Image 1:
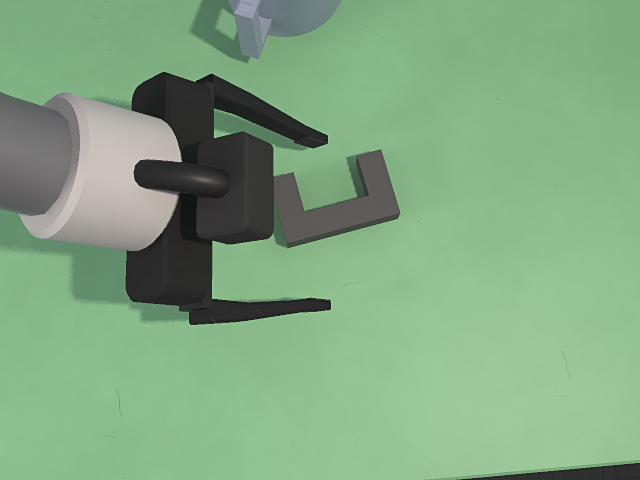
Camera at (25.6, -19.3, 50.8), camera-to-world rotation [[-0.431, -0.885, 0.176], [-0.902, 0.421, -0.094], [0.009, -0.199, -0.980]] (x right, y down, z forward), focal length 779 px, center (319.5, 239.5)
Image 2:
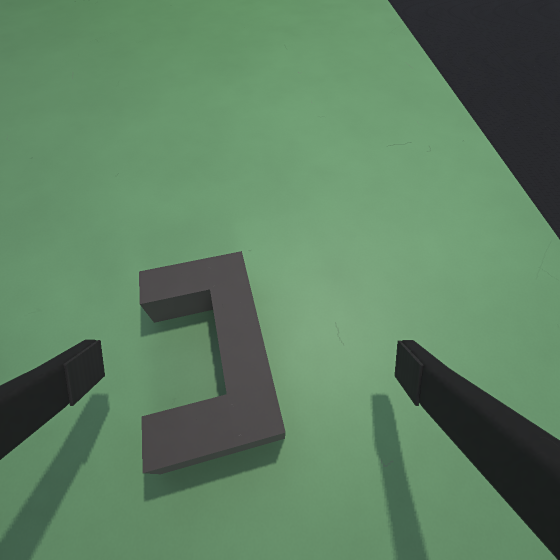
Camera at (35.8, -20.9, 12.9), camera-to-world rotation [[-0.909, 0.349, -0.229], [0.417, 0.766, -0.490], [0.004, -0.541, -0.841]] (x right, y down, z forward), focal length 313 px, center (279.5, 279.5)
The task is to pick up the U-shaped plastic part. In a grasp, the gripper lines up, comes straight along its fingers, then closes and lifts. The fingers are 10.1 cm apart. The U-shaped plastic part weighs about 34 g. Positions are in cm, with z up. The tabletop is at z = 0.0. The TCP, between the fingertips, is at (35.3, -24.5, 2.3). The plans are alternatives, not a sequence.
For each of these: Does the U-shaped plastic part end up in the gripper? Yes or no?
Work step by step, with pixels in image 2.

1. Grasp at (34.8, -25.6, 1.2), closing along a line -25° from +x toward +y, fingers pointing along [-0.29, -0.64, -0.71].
Open fingertips: (125, 339) and (381, 339)
Their height above the table: 1.2 cm
Way in: clear.
The fingers overlap it by 1.5 cm from their tips.
Width at the pads: 2.1 cm
Once gripped, the pads press on it head-on.
Weight: about 34 g
Center of mass: (217, 346)
The pads can hold that.
Answer: Yes

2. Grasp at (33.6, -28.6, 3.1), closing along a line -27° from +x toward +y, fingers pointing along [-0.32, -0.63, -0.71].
Open fingertips: (124, 239) and (376, 247)
Their height above the table: 3.1 cm
Way in: clear.
Between the pads: nothing. They close 1.3 cm to the side of it.
Answer: No

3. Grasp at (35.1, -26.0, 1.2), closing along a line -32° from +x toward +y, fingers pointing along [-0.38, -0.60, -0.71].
Open fingertips: (121, 317) and (371, 349)
Their height above the table: 1.2 cm
Way in: clear.
The fingers overlap it by 1.4 cm from their tips.
Width at the pads: 2.4 cm
Once gripped, the pads press on it head-on.
Weight: about 34 g
Center of mass: (217, 346)
The pads can hold that.
Answer: Yes

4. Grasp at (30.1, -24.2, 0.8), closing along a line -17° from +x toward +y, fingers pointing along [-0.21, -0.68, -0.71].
Open fingertips: (249, 342) and (483, 313)
Their height above the table: 0.8 cm
Way in: a finger hits the U-shaped plastic part at (236, 383).
Answer: No

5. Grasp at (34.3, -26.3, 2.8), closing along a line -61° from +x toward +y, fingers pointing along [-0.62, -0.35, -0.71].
Open fingertips: (160, 237) and (381, 383)
Their height above the table: 2.8 cm
Way in: clear.
Between the pads: nothing. They close 0.9 cm to the side of it.
Answer: No
